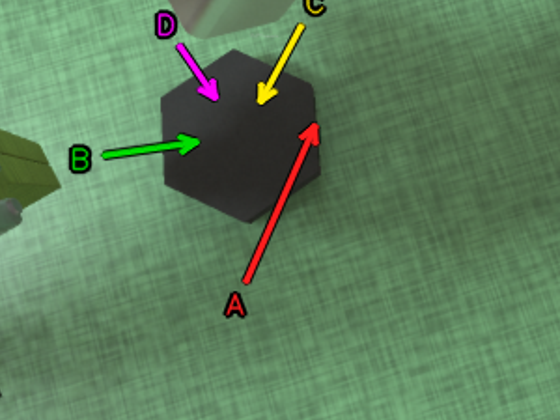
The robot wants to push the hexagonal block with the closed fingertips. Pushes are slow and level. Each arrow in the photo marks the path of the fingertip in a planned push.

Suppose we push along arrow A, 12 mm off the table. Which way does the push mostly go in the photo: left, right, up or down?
up

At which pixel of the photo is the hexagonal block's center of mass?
(242, 136)

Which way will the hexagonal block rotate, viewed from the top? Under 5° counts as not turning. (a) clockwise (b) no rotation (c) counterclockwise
c
